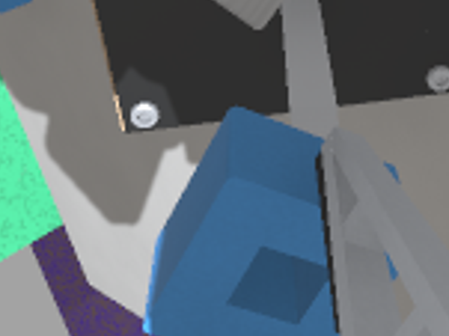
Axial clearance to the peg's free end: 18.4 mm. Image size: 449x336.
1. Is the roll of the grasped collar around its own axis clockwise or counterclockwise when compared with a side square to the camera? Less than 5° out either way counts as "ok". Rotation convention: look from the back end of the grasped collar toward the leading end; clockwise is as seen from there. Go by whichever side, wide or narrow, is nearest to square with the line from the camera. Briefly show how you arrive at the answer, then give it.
Across its leading end, its midline runs from (191, 176) to (355, 233)
Square to the camera, that would run from (183, 213) to (366, 198)
So it's rolled about 29° clockwise
Answer: clockwise
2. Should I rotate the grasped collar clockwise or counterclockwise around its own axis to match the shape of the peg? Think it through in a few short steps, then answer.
Across its leading end, its midline runs from (191, 176) to (355, 233)
Matched to the peg, that would run from (184, 218) to (366, 193)
So it's rolled about 33° clockwise
Answer: counterclockwise
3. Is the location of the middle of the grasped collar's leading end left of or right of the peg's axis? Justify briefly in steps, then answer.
Leading end at (276, 205), peg at (315, 125)
Gap along the axis ≈ 18.4 mm
Pushed straight on, it lands at (272, 130)
Its miss has a component of 42.8 px left
Scale that way ≈ 6.0 px/mm
Offset = 42.8 / 6.0 = 7.1 mm
Answer: left
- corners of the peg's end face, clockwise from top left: (289, 109), (336, 103), (340, 141), (294, 147)
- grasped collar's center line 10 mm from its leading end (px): (278, 254)
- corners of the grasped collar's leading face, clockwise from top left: (232, 102), (399, 166), (314, 295), (153, 244)
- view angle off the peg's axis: 36°
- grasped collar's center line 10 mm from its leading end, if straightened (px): (278, 256)
